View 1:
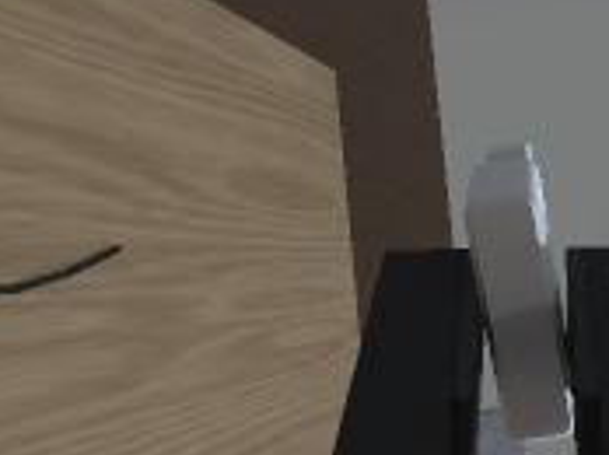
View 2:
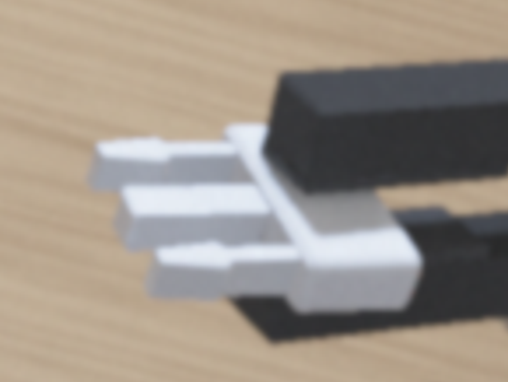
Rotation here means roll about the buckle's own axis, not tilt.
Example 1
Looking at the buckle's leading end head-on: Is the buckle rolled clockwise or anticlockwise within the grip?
clockwise

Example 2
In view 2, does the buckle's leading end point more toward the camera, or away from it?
toward
